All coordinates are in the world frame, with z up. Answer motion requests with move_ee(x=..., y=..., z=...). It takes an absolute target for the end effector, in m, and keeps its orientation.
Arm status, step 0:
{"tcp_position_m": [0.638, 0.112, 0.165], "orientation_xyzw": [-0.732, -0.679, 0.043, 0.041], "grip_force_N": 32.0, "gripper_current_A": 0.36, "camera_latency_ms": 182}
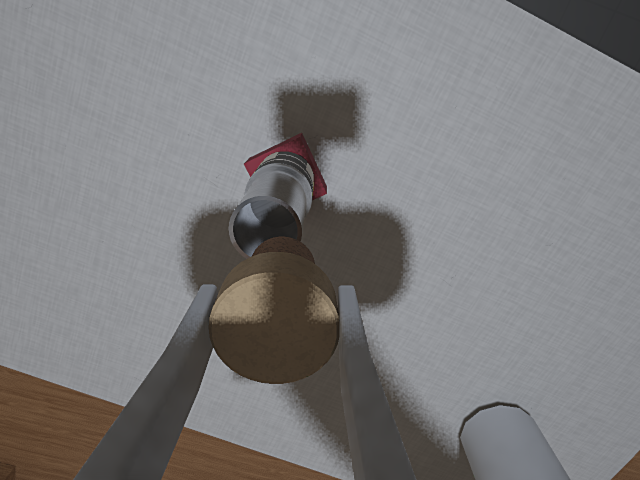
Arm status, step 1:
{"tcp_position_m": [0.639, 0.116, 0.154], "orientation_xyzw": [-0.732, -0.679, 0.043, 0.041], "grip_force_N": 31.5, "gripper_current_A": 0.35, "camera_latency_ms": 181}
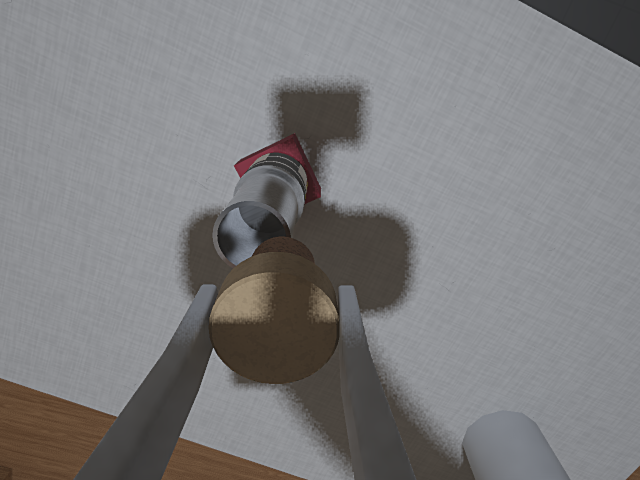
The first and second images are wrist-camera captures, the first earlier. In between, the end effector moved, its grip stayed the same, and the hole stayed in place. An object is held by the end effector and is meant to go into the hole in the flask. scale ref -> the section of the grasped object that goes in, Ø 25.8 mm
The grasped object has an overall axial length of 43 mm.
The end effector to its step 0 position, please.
move_ee(x=0.638, y=0.112, z=0.165)
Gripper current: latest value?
0.35 A
